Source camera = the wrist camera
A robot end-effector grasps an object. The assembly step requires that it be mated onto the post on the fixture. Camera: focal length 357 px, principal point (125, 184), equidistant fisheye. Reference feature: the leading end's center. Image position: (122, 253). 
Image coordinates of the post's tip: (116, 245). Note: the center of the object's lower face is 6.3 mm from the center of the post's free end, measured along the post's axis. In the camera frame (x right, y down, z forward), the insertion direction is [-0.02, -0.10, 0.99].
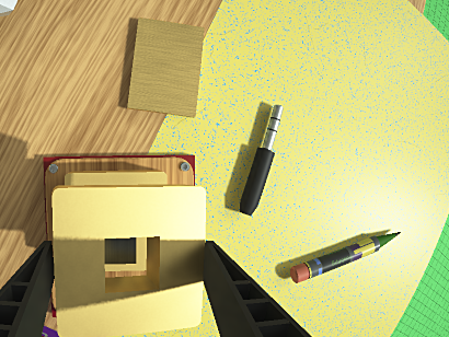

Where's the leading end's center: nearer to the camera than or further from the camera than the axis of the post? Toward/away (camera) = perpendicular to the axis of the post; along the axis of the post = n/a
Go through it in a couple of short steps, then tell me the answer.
Leading end at (122, 253), post at (116, 245)
Gap along the axis ≈ 6.3 mm
Pushed straight on, it lands at (122, 248)
Its miss has a component of 3.6 px further from the camera
Scale that way ≈ 2.32 px/mm
Offset = 3.6 / 2.32 = 1.6 mm
Final answer: Further

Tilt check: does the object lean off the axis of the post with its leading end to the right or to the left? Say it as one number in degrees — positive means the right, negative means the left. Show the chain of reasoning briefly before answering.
Leading end at (122, 253)
10 mm back along its center line: (127, 259)
If it were straight, that would be at (123, 260)
The difference has a component of 4.9 px to the right
At about 2.71 px/mm, that's 4.9 / 2.71 = 1.8 mm
Its rear end leans asin(1.8 / 10) = 10° that way, so its leading end points to the left
Final answer: -10

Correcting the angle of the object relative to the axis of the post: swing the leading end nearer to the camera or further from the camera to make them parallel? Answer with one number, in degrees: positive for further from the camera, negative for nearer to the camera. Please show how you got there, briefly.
Leading end at (122, 253)
10 mm back along its center line: (127, 259)
If it were straight, that would be at (123, 260)
The difference has a component of 1.2 px nearer to the camera
At about 2.56 px/mm, that's 1.2 / 2.56 = 0.5 mm
Its rear end leans asin(0.5 / 10) = 3° that way, so its leading end points further from the camera
Final answer: -3

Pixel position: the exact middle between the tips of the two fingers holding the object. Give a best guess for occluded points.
(128, 259)

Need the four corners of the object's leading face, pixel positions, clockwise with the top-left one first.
(52, 185), (187, 184), (184, 309), (56, 319)

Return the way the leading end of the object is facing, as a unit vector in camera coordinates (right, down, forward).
[-0.20, -0.05, 0.98]
